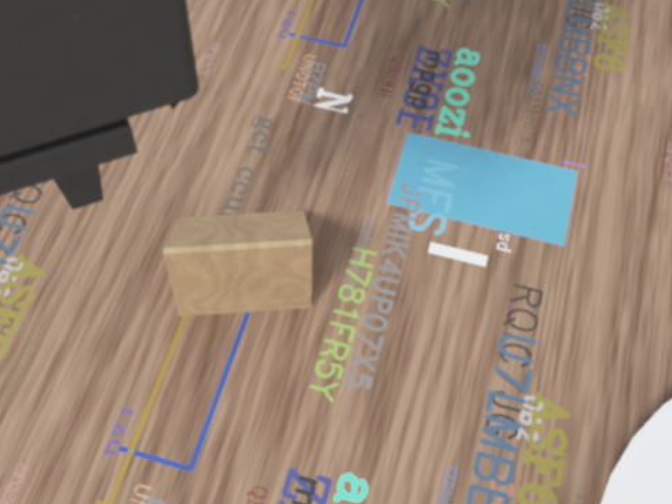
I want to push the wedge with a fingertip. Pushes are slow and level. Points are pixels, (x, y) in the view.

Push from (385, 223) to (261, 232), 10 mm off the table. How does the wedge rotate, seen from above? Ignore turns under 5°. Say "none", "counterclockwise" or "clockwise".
counterclockwise
